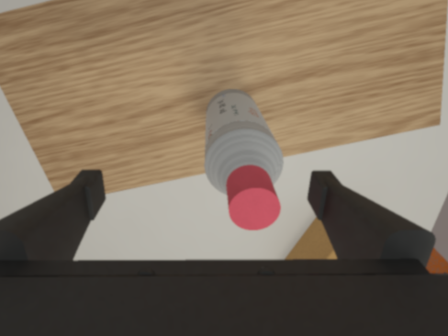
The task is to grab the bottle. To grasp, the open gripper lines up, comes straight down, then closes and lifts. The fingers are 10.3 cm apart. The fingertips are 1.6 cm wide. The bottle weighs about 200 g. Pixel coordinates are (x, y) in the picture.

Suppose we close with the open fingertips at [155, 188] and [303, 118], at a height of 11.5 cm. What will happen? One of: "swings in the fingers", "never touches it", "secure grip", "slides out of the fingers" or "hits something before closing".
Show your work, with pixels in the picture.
Way in: clear.
The fingers overlap it by 2.8 cm from their tips.
They meet a corner or a slope.
That's too steep for friction to hold.
Answer: slides out of the fingers
